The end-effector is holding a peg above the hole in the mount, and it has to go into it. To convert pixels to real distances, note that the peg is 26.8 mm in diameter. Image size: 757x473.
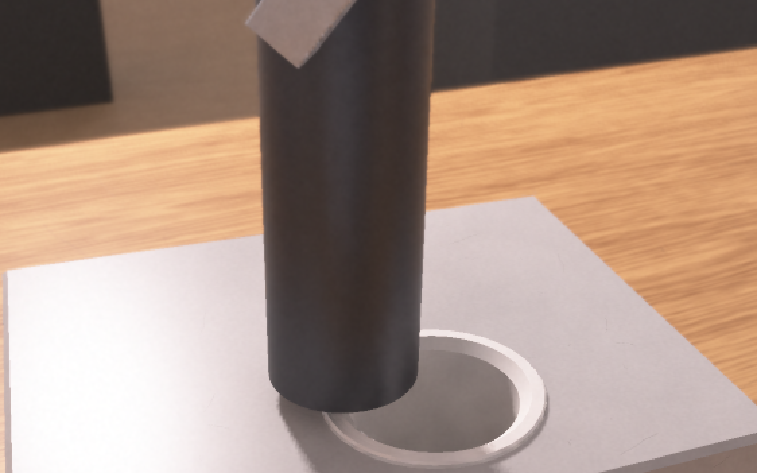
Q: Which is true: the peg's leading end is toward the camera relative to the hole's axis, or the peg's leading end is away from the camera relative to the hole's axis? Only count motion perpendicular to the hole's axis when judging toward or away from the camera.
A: away

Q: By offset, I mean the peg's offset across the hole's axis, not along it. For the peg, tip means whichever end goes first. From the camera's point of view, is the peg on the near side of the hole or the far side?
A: The far side.

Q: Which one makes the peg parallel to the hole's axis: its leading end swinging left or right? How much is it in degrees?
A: right, 1.3 deg

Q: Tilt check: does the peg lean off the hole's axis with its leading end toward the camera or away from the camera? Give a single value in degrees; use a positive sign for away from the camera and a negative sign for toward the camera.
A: -0.8
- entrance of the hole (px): (433, 389)
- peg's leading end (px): (343, 368)
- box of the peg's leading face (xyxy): [268, 329, 417, 412]
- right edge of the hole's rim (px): (520, 388)
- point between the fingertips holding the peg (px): (317, 8)
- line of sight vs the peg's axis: 56.0 deg
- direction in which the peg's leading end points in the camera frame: [-0.06, 0.88, 0.46]
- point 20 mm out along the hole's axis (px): (436, 293)
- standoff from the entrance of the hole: 0.0023 m
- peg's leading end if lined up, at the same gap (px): (434, 378)
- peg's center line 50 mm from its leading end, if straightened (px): (337, 105)
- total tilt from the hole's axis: 1.5 deg
